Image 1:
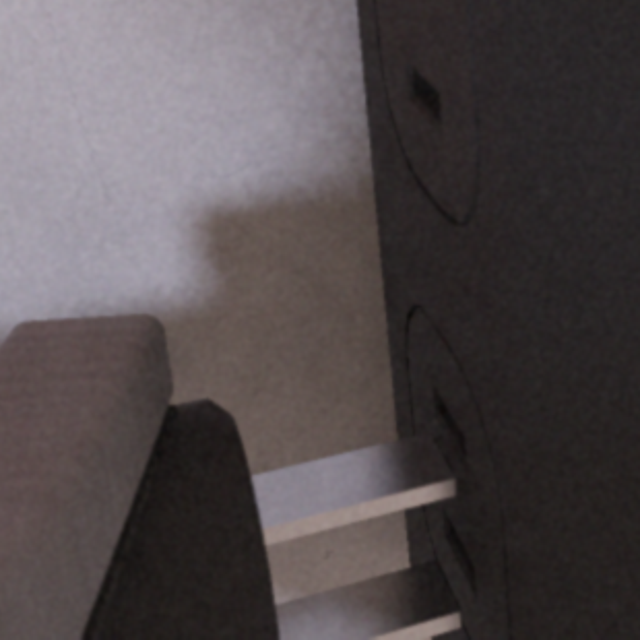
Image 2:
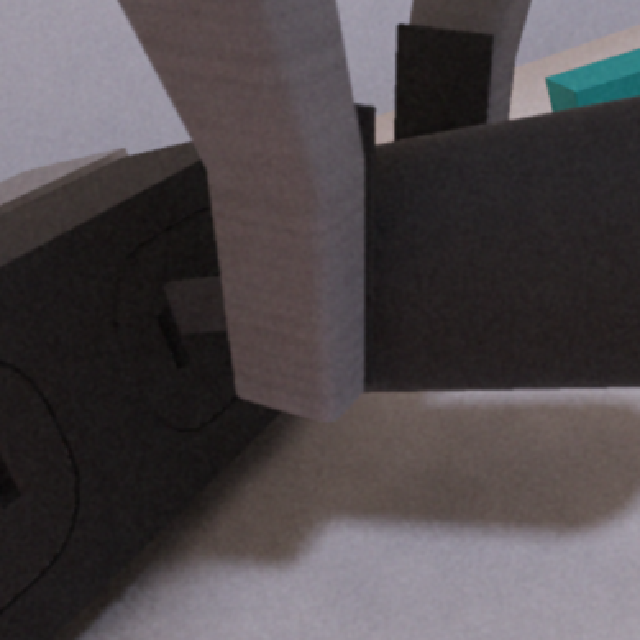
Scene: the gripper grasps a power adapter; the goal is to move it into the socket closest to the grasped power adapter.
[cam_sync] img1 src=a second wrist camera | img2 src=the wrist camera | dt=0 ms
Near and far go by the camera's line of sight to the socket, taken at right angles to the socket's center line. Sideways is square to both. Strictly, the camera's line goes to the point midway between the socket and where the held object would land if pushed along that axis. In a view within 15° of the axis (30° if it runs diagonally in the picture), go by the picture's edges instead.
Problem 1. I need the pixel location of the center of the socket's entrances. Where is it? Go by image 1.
(454,490)
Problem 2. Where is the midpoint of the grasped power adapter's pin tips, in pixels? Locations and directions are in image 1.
(449,527)
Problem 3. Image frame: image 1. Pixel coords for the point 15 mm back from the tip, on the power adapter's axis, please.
(266,577)
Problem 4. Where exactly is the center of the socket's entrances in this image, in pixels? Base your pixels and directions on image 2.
(205,316)
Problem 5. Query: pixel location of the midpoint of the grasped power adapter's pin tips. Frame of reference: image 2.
(205,286)
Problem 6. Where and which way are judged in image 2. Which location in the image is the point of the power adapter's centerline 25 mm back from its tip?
(371,269)
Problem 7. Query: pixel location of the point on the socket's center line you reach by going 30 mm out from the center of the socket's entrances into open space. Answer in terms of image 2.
(408,295)
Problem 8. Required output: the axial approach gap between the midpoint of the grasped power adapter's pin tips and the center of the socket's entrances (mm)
1.9
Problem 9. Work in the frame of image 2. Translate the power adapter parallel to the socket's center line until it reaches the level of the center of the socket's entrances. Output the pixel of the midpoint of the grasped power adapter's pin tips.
(194,287)
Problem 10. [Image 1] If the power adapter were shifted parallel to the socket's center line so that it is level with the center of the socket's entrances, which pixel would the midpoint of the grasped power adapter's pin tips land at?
(470,521)
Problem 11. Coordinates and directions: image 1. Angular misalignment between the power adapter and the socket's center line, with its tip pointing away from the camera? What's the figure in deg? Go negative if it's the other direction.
1.1
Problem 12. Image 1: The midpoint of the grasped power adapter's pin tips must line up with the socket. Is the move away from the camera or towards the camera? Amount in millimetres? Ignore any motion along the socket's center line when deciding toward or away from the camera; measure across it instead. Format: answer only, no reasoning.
3.0 mm away
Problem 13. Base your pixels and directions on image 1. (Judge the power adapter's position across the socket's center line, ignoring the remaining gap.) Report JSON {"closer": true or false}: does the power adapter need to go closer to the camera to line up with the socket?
{"closer": false}
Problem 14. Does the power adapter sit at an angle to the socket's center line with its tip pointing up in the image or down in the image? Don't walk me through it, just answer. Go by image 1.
Down
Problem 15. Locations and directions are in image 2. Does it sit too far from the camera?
No.
